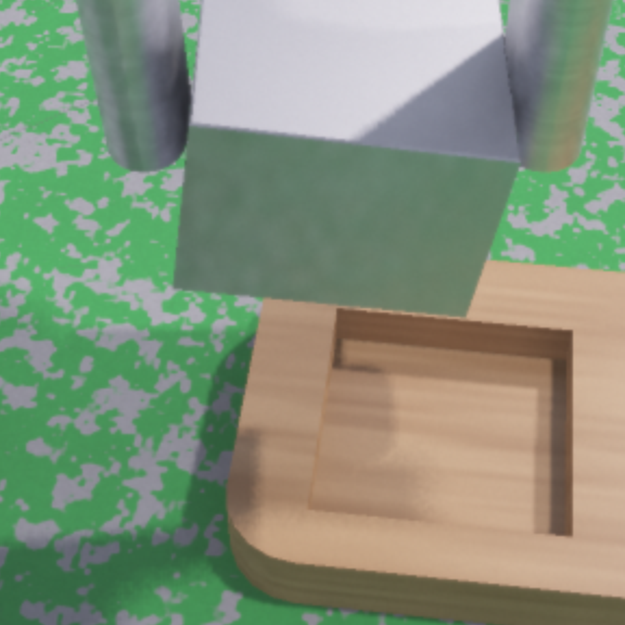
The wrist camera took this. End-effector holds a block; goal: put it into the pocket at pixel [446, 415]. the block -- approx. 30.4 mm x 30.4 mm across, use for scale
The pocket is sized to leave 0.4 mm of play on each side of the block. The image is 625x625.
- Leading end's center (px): [321, 199]
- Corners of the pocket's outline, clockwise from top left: [336, 308], [572, 330], [572, 537], [306, 509]
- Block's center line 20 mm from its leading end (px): [350, 59]
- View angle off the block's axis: 45 degrees
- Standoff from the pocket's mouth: 32.2 mm
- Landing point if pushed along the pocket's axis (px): [320, 376]
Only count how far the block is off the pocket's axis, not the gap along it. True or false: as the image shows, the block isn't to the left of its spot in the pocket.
False
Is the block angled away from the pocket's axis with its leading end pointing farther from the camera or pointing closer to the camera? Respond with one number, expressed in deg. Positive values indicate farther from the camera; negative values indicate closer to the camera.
-1
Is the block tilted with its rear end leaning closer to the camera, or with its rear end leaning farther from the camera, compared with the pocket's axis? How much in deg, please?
Farther, 1 degree
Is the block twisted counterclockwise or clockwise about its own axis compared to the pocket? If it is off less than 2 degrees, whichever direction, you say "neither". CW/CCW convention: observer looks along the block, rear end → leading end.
Counterclockwise
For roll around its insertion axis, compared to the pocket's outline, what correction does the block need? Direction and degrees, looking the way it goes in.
Clockwise 7°
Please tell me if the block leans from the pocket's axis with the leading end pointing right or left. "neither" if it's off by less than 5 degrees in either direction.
Left
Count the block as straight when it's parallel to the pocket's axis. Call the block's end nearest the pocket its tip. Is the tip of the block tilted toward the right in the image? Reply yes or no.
no
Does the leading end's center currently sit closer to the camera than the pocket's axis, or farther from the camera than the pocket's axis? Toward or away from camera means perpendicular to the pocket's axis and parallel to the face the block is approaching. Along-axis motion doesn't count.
Farther
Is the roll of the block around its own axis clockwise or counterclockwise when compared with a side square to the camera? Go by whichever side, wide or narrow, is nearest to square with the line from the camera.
Counterclockwise
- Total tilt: 8 degrees
